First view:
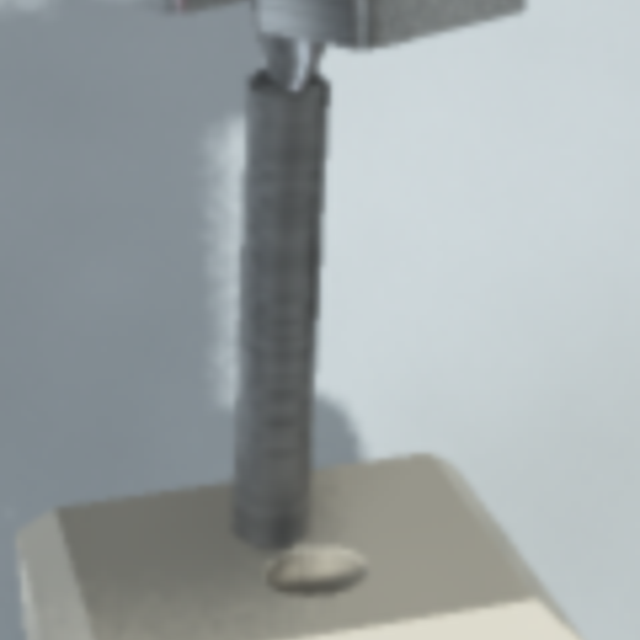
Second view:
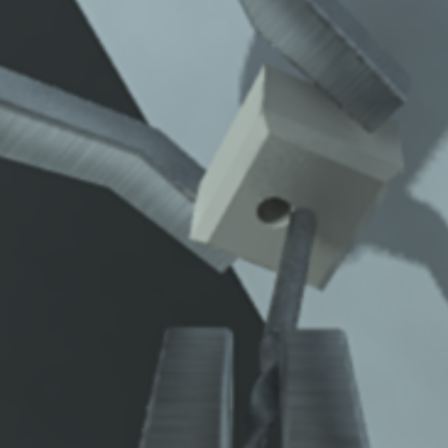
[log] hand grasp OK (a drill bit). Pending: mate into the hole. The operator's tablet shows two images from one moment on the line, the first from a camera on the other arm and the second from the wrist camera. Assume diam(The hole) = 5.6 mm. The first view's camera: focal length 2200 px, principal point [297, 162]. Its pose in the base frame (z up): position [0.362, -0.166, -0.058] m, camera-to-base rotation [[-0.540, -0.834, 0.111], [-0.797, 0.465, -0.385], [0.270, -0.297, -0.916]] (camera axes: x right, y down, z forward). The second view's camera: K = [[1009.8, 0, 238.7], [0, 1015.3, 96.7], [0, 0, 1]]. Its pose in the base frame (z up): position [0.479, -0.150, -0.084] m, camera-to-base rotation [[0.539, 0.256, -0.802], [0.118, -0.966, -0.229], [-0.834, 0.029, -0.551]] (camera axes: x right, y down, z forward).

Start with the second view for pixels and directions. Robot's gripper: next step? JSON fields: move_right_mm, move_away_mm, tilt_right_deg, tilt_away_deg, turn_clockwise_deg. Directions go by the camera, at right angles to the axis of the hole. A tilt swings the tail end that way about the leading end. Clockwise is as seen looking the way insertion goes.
{"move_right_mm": -4.8, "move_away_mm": -0.5, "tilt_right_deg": 8, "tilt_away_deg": -1, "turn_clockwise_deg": 0}
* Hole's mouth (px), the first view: [315, 570]
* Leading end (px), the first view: [269, 533]
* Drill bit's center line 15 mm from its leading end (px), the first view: [279, 300]
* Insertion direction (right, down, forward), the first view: [0.05, 0.96, 0.29]
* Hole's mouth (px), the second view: [274, 212]
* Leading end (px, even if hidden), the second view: [304, 217]
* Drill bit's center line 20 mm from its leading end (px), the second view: [286, 301]
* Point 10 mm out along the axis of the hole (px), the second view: [272, 251]
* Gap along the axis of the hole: 0 mm
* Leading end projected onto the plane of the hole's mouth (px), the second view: [304, 215]
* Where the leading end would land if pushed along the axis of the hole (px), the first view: [269, 539]
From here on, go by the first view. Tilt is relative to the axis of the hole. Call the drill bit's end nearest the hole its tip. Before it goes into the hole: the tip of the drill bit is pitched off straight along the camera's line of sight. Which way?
Away from the lens
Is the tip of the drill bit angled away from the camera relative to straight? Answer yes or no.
yes
